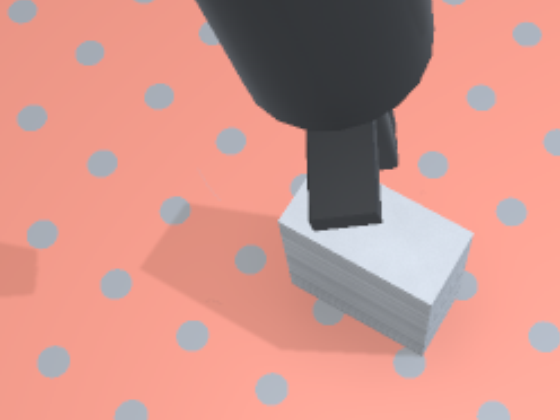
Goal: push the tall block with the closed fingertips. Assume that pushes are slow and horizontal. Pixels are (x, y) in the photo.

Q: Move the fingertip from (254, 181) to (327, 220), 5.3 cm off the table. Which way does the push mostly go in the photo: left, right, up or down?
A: right

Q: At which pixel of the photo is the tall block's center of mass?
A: (375, 260)

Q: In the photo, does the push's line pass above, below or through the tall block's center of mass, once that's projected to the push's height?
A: Through it

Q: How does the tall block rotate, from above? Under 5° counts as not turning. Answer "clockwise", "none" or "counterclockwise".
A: none
